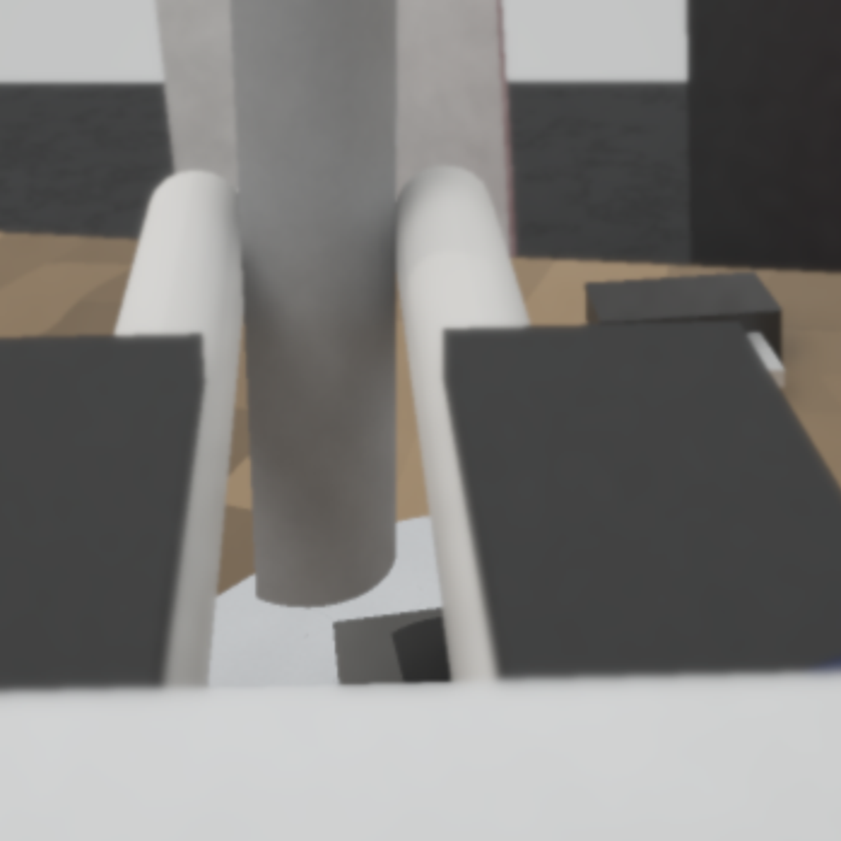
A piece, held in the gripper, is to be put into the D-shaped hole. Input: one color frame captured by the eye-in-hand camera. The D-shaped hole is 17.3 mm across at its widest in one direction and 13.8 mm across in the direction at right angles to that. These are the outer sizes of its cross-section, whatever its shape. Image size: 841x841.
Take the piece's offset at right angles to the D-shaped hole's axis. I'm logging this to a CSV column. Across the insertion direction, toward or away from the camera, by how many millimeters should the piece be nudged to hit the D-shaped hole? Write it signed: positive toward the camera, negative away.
-3.4
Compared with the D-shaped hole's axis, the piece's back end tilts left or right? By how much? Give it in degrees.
right, 4 degrees
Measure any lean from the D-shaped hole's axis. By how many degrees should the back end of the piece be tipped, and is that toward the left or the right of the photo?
4°, toward the left.
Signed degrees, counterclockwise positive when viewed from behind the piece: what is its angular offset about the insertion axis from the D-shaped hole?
-5
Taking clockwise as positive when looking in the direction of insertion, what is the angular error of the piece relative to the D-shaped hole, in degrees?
5°
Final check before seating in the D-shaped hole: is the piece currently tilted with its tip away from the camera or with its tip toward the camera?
It is tilted with its tip 7° away from the camera.
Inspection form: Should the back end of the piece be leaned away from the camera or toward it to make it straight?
The back end should be leaned 7° away from the camera.
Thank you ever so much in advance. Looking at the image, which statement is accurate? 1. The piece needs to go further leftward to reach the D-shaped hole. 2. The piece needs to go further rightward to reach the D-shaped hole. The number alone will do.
2
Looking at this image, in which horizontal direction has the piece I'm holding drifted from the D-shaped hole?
To the left.
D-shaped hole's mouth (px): [454, 666]
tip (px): [308, 550]
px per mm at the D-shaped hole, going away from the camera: 6.3
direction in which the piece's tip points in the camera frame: [0.02, 0.93, 0.37]
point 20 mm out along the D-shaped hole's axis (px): [440, 479]
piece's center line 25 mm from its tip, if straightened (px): [282, 293]
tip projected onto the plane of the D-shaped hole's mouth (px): [323, 699]
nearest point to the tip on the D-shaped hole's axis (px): [443, 520]
